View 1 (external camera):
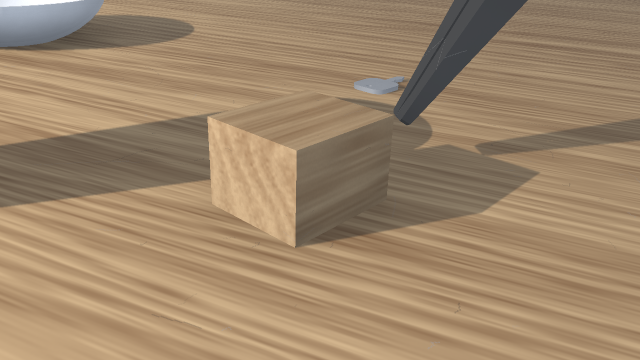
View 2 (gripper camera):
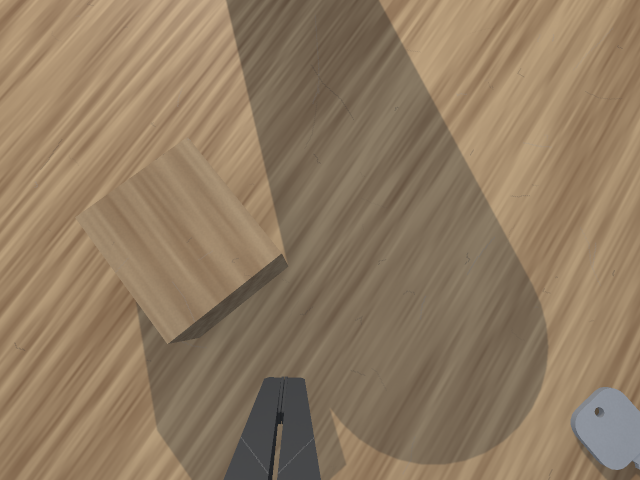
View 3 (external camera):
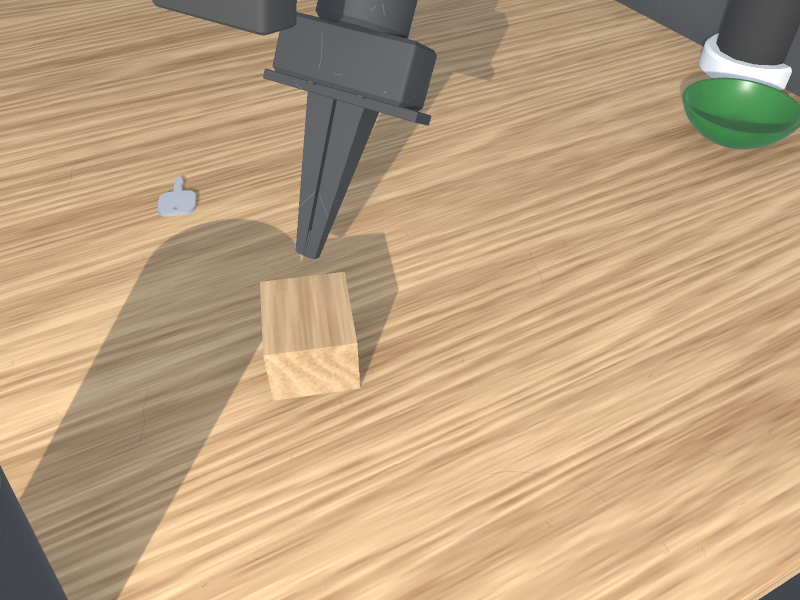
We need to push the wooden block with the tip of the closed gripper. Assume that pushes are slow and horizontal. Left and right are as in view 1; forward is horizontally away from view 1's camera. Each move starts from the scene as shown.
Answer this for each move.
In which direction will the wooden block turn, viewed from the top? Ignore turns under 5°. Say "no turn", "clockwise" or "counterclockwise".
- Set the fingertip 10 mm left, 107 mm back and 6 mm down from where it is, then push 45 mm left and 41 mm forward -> clockwise
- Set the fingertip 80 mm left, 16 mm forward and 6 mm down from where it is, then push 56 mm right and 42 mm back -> clockwise
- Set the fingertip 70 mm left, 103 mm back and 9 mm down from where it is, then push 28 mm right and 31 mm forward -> counterclockwise
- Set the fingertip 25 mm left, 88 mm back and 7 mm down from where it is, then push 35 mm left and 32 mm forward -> clockwise
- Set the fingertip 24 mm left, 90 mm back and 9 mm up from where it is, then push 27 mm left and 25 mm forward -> clockwise
